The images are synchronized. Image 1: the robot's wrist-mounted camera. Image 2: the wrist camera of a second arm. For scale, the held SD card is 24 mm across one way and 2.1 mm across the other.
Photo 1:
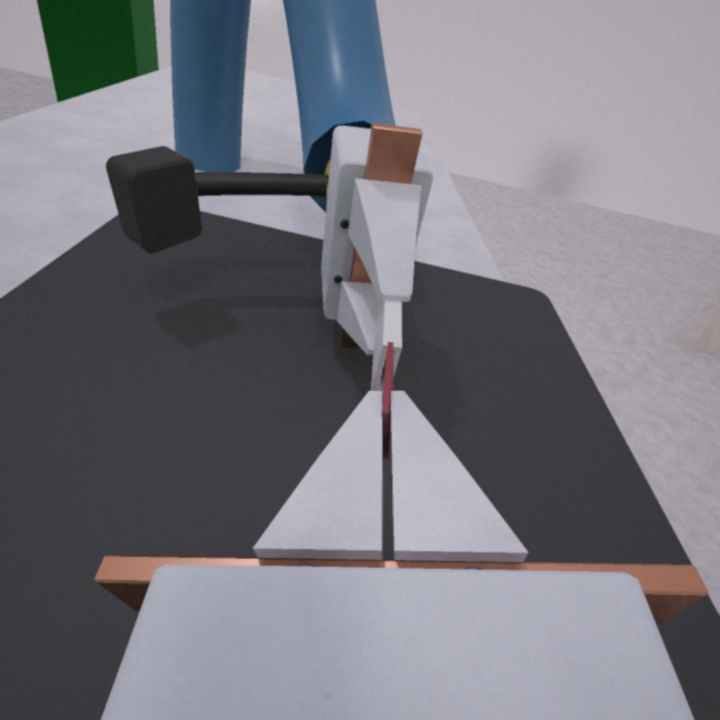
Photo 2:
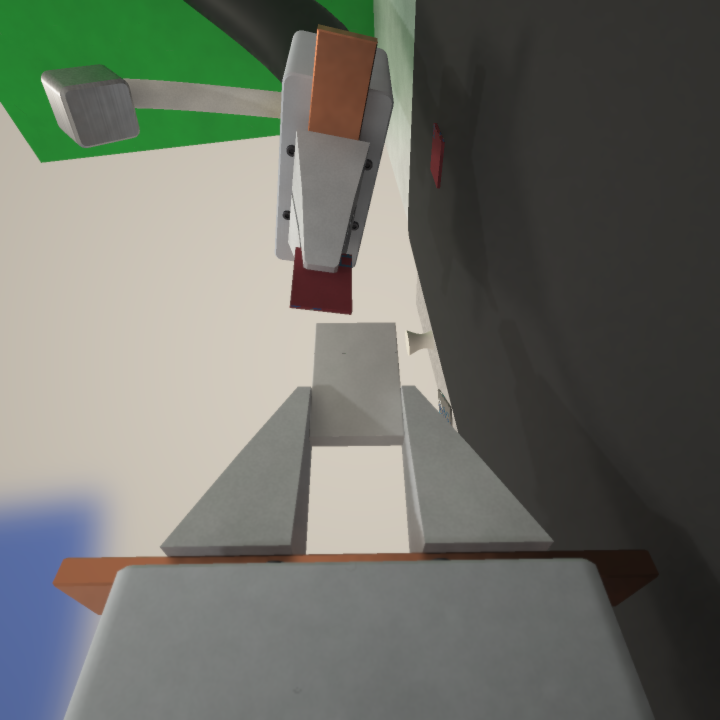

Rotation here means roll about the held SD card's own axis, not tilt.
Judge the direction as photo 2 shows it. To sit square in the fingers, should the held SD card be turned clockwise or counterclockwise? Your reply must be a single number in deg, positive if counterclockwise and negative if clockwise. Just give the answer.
0
